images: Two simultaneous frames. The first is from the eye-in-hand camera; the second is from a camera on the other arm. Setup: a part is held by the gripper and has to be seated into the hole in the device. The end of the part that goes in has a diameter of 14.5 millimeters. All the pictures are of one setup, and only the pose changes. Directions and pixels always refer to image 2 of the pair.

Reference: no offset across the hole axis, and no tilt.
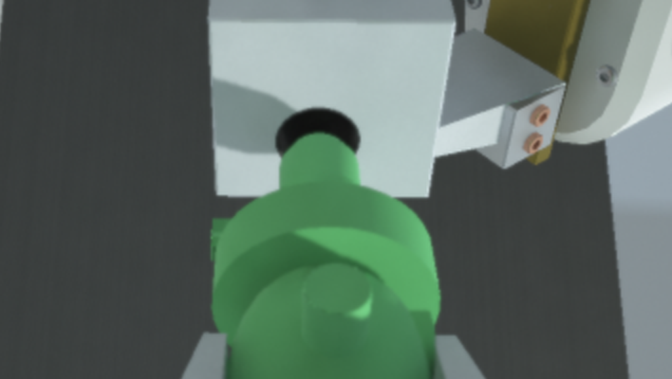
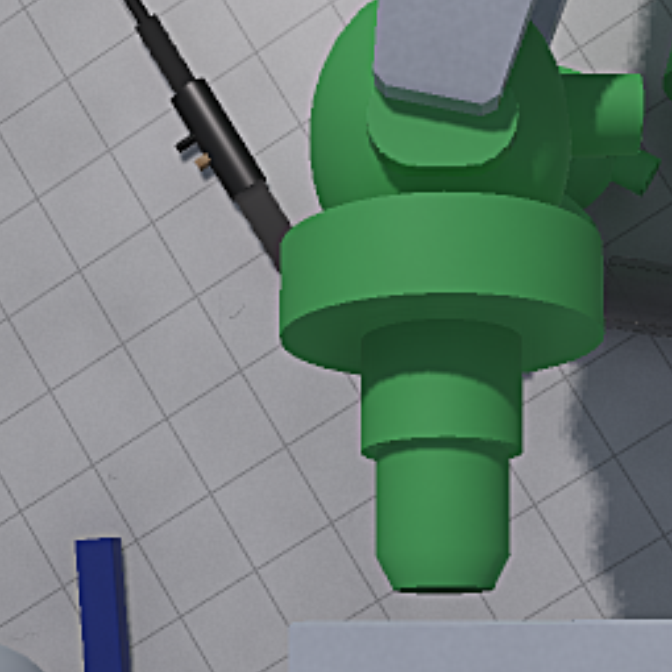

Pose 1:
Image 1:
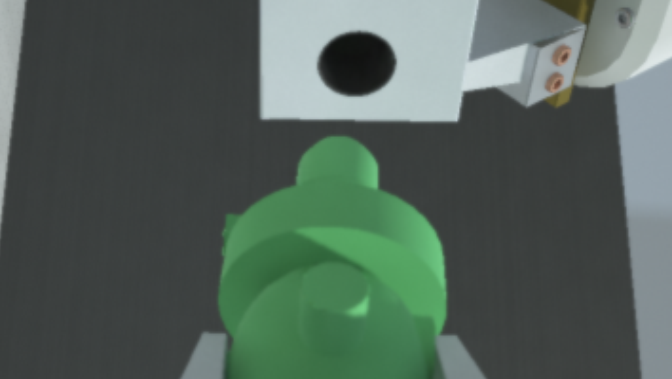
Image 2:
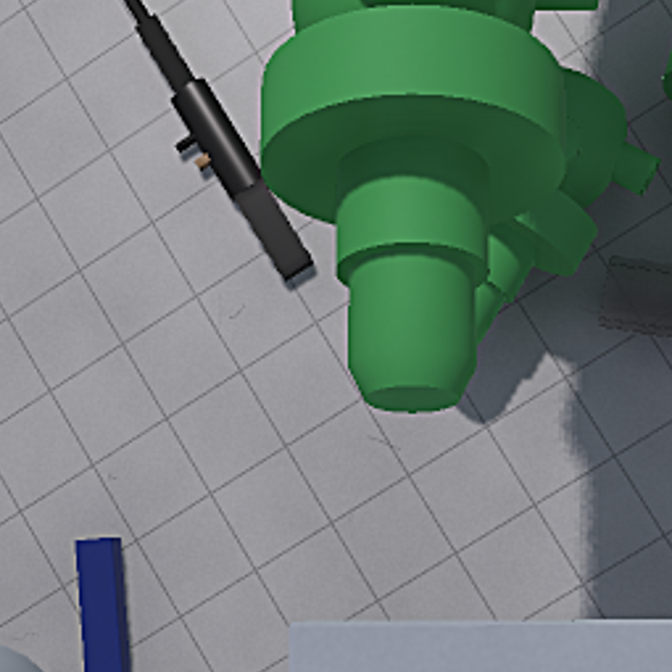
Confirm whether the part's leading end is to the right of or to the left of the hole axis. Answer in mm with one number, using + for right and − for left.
-3

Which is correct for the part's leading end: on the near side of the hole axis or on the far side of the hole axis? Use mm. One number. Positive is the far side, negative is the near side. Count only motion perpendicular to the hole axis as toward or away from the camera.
+4

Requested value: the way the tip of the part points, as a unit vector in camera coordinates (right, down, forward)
[0.00, 0.99, -0.17]

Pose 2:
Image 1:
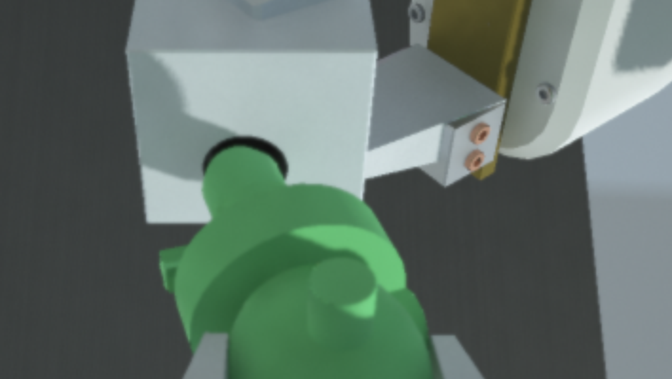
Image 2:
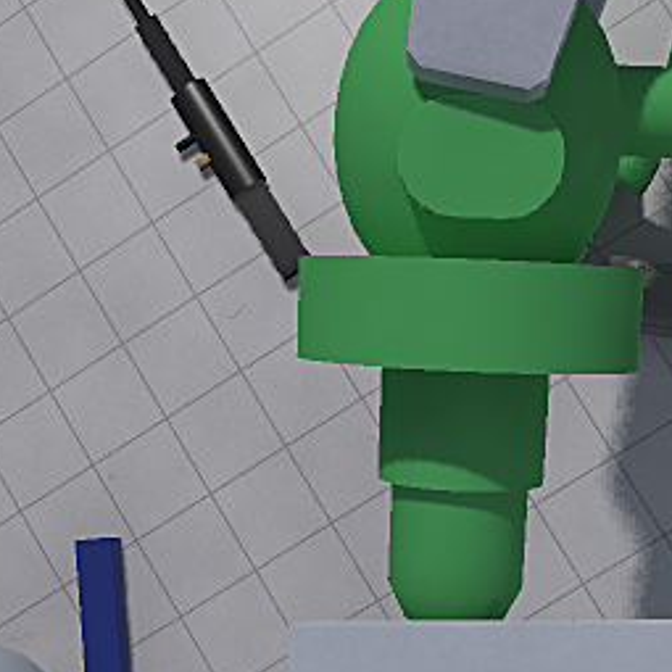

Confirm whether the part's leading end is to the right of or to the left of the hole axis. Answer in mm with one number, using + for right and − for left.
+1

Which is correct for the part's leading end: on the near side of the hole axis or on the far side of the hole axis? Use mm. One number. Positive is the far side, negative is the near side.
+2

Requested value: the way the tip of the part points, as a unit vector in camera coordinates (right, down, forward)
[-0.04, 0.98, 0.19]

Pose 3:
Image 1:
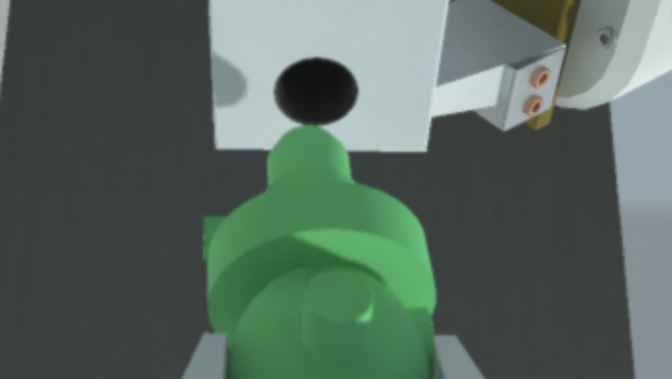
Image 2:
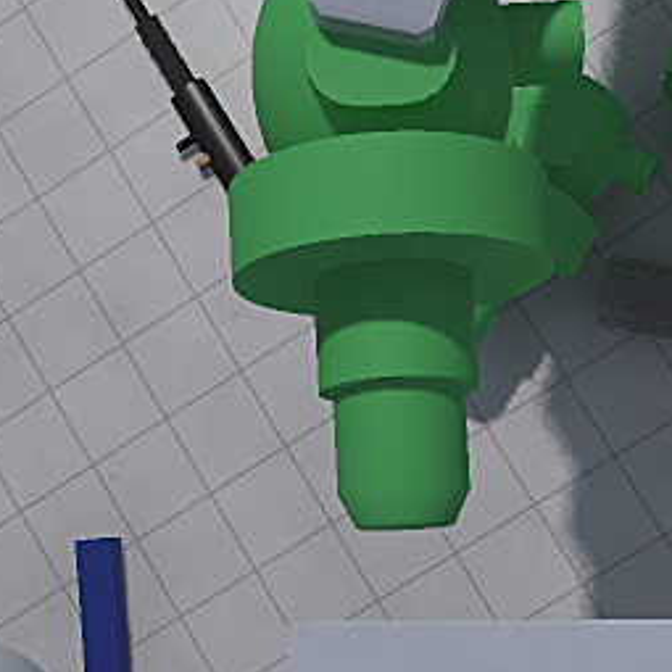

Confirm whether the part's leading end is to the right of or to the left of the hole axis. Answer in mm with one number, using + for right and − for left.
-4

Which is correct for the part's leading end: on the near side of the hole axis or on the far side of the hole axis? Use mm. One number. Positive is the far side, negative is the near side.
+2

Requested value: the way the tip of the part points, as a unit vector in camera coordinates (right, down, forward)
[0.05, 1.00, -0.05]
